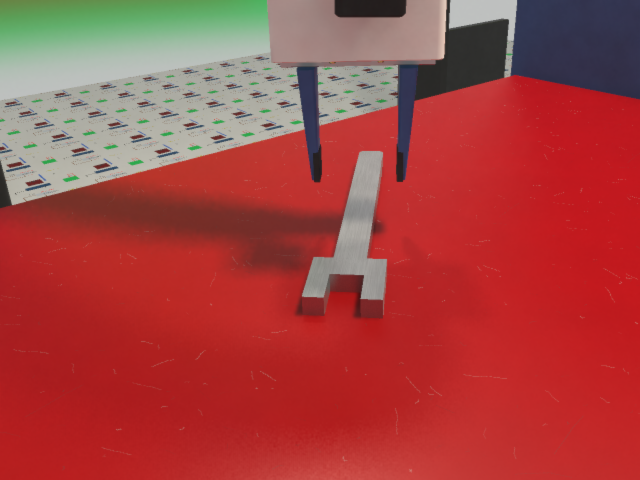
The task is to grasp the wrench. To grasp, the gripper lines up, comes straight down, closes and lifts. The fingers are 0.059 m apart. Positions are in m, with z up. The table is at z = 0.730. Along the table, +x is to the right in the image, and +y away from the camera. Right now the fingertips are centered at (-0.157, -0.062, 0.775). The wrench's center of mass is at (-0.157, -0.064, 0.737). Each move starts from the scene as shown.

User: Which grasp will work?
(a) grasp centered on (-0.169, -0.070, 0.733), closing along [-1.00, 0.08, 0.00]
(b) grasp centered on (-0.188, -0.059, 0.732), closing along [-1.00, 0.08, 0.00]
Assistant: (a)
